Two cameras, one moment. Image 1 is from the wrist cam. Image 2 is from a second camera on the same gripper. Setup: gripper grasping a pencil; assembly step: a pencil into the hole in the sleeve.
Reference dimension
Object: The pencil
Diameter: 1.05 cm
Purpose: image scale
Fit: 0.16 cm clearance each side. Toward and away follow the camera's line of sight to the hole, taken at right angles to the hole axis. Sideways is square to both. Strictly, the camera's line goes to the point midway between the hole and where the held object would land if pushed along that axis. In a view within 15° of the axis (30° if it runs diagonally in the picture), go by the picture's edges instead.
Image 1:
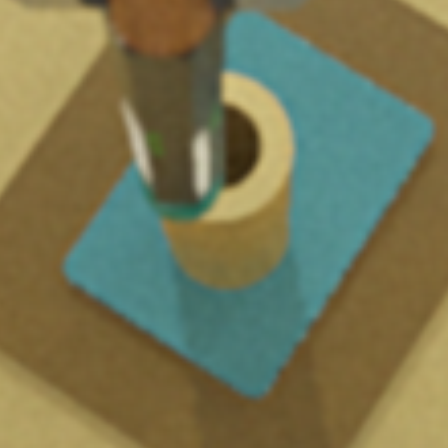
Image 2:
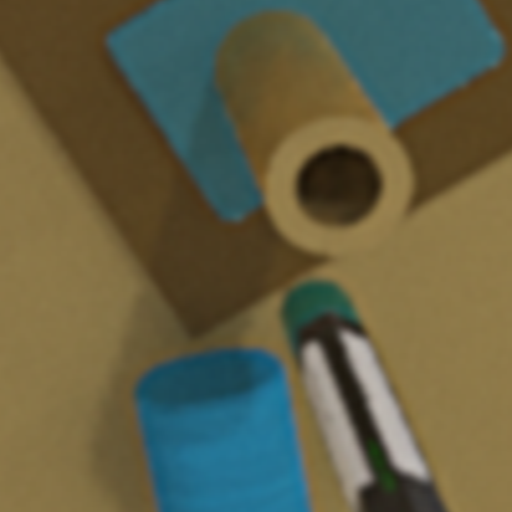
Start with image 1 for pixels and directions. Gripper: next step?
Swing the pencil's rear end 2° toward the top of the picture, pivoting on its leading end. Move the pencil 3.3 mm to the right and 11.3 mm toward the top of the picture. Then slide it straight in.
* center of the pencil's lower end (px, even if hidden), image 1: [182, 183]
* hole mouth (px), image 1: [215, 146]
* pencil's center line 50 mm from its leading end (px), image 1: [172, 100]
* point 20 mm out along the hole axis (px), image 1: [210, 111]
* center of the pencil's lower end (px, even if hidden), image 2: [315, 309]
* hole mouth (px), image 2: [338, 186]
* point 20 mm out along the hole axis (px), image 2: [364, 233]
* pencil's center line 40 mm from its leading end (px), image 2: [375, 454]
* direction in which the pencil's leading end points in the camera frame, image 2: [-0.02, -0.32, 0.95]
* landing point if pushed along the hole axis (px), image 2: [286, 242]
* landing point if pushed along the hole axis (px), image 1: [192, 221]
